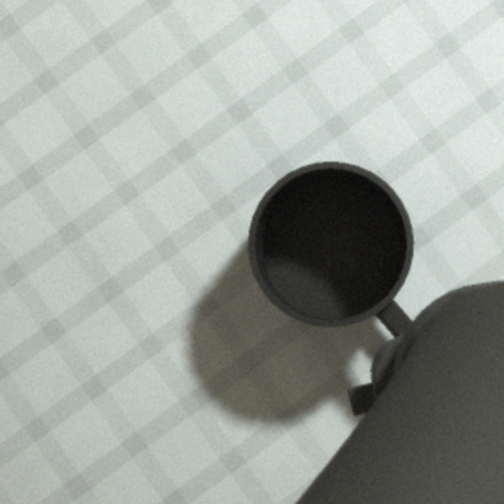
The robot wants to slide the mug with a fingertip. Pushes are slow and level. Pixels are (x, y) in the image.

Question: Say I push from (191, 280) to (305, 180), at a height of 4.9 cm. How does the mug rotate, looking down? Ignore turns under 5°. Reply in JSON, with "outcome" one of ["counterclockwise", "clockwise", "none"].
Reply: {"outcome": "clockwise"}
